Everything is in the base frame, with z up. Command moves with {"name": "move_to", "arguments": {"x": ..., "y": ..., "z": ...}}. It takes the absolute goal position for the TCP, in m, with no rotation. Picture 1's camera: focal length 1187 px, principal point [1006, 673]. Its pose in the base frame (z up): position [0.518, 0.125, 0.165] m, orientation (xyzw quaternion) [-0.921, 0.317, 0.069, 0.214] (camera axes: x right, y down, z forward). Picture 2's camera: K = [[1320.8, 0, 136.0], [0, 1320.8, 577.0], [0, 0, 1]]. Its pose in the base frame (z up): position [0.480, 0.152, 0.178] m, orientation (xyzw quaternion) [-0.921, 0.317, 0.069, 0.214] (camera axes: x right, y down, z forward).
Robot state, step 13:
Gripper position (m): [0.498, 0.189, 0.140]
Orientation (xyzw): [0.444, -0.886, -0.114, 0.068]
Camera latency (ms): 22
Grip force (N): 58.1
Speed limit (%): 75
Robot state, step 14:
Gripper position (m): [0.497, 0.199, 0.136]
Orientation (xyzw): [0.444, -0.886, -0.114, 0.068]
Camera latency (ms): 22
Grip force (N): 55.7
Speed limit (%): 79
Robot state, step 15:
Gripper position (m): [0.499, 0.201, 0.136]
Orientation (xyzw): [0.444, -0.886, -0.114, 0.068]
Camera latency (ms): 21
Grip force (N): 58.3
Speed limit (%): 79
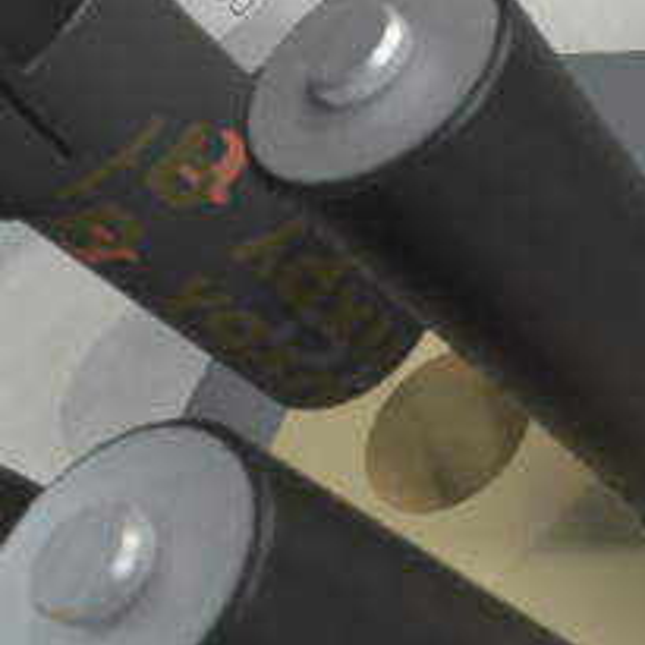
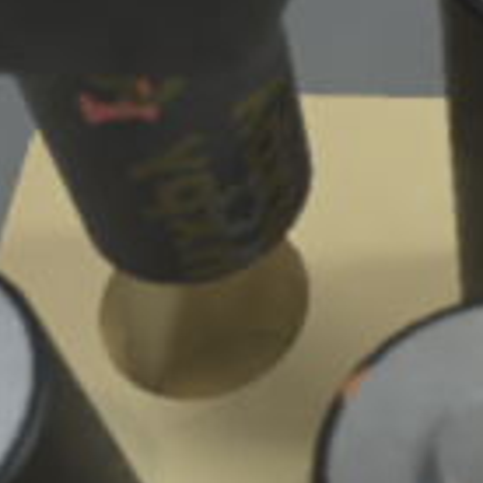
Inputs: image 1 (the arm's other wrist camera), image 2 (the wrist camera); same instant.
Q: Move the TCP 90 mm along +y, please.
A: {"name": "move_to", "arguments": {"x": 0.499, "y": 0.291, "z": 0.136}}
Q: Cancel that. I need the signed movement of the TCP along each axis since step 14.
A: [0.002, 0.002, 0.000]
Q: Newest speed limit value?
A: 79%
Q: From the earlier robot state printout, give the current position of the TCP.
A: [0.499, 0.201, 0.136]
